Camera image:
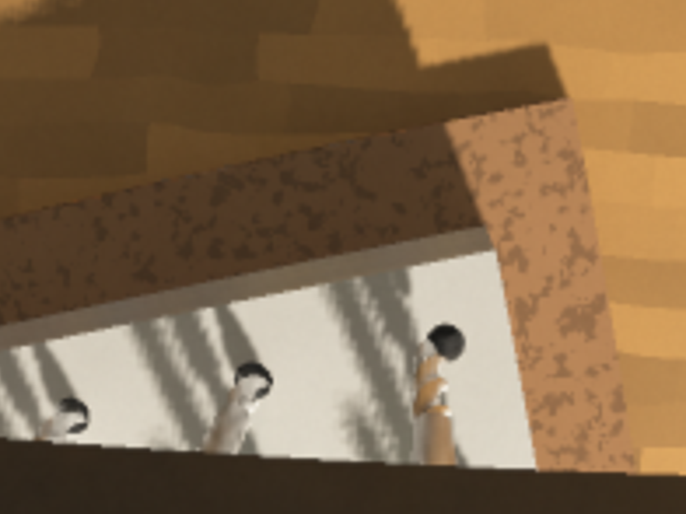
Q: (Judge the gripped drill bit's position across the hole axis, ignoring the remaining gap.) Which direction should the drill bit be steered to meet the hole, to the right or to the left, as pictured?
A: It should be steered to the right.

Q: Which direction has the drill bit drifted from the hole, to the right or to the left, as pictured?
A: It has drifted to the left.

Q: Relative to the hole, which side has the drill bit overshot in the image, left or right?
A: Left
